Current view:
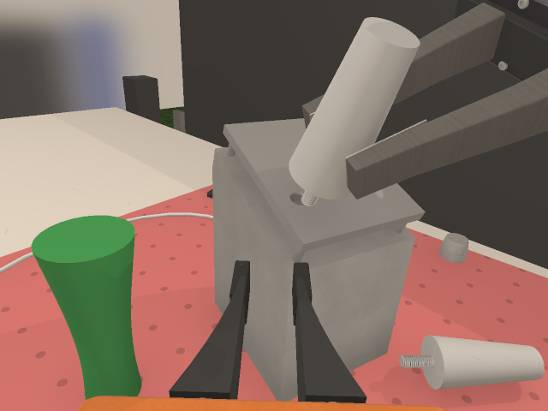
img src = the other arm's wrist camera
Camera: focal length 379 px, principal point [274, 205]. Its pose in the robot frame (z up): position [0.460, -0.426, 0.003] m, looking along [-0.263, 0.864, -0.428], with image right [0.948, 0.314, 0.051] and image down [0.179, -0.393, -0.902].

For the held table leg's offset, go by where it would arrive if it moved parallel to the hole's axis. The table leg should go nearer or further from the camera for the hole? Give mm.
Further, 6.7 mm.
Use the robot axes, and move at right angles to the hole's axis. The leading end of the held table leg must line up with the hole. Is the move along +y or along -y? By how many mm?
+y, 6.0 mm
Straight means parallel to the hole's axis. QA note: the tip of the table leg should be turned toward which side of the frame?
Right
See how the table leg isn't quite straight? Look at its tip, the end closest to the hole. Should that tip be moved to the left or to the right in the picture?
Right
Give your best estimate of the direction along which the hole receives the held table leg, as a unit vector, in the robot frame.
[-0.26, 0.23, -0.94]
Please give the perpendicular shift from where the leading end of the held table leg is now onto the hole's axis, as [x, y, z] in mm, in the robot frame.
[-5.1, 6.0, 2.8]
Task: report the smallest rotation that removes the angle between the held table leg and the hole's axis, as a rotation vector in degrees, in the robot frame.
[-3, -4, 0]
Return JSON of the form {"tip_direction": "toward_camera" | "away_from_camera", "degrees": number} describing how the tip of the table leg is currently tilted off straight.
{"tip_direction": "away_from_camera", "degrees": 4}
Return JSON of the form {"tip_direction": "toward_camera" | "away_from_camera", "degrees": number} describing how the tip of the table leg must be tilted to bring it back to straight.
{"tip_direction": "toward_camera", "degrees": 4}
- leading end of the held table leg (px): [308, 201]
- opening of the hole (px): [299, 198]
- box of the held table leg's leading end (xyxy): [301, 195, 315, 206]
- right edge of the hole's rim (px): [306, 201]
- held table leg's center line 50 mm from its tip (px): [346, 123]
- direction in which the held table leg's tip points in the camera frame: [-0.26, 0.65, 0.72]
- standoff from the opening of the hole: 6.1 mm
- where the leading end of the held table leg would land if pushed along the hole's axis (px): [305, 209]
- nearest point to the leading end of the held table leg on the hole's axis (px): [302, 190]
